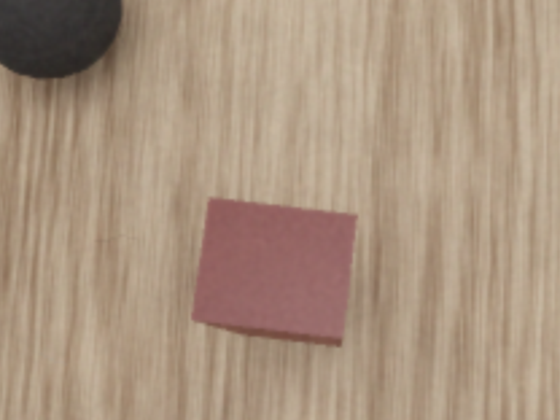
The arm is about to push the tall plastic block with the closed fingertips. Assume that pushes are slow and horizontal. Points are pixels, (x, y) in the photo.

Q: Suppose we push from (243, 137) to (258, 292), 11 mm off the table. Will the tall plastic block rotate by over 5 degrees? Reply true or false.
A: true
